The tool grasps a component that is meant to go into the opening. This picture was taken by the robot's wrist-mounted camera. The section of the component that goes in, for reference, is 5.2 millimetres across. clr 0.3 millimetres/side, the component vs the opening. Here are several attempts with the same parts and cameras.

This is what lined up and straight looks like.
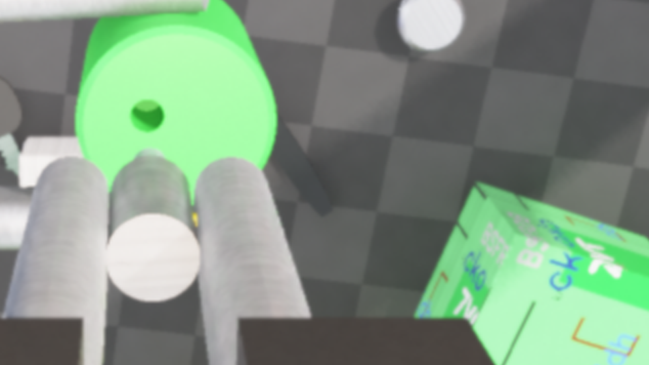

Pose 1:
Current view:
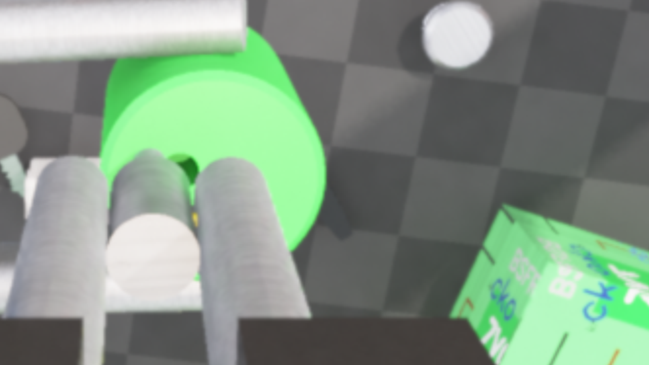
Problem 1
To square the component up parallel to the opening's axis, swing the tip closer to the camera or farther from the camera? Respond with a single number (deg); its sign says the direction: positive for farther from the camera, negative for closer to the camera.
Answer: 0
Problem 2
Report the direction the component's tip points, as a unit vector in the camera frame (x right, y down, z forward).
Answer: [-0.02, -0.31, 0.95]
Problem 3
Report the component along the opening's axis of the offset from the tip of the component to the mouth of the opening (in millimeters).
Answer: 0.5

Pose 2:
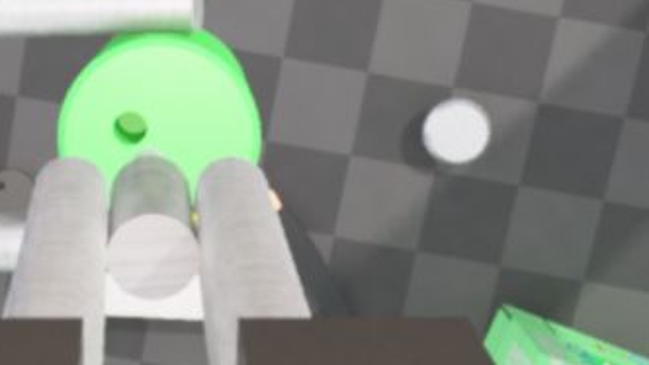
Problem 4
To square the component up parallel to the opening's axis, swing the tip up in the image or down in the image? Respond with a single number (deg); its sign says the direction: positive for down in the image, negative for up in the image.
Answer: 8
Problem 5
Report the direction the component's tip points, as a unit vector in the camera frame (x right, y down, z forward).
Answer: [-0.02, -0.31, 0.95]
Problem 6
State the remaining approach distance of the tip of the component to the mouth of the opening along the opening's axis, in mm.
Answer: Unclear when looking along the axis: roughly 13 to 32 mm. A side view would settle it.
